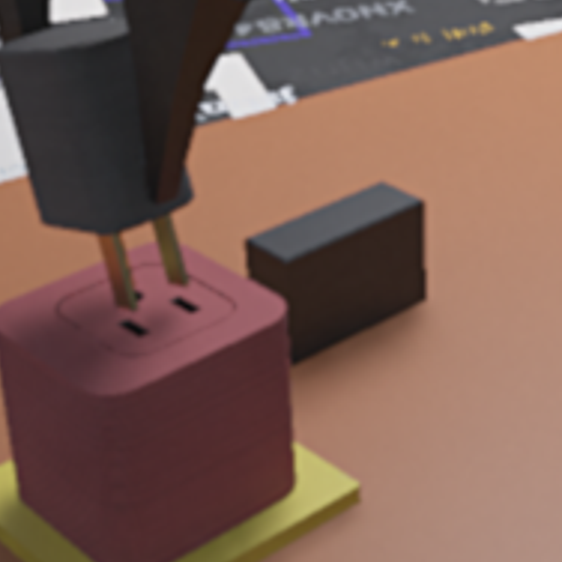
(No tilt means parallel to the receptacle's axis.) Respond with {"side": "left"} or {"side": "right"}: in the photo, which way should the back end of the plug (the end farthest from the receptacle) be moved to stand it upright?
{"side": "right"}
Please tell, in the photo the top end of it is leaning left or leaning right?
left
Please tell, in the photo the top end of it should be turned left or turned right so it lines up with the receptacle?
right
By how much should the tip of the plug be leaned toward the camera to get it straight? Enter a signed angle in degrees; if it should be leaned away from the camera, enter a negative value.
-13°
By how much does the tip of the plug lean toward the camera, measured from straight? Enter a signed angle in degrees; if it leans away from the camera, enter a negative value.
13°
